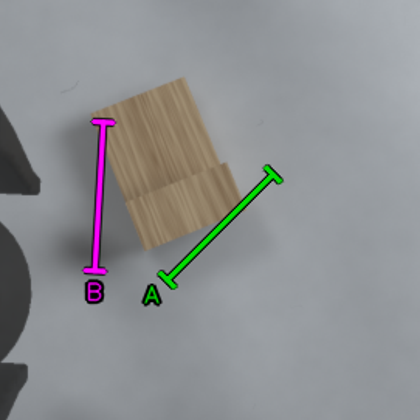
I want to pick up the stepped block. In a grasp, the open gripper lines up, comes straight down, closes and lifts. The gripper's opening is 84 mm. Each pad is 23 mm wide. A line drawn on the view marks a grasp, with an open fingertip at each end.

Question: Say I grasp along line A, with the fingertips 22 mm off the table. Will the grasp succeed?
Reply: No.
